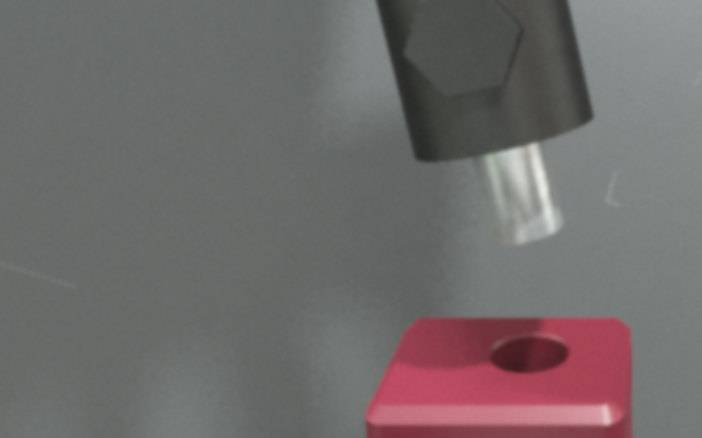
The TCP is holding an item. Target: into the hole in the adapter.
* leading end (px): (528, 234)
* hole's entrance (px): (529, 352)
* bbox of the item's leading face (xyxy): [492, 222, 563, 246]
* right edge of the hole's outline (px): (568, 349)
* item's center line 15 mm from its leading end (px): (494, 92)
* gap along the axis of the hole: 15.6 mm
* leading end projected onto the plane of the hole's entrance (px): (533, 370)

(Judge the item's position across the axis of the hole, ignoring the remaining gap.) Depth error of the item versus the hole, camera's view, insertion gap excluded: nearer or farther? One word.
nearer

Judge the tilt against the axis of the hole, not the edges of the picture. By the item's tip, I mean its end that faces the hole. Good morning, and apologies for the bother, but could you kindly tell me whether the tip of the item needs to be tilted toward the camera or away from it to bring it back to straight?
Away
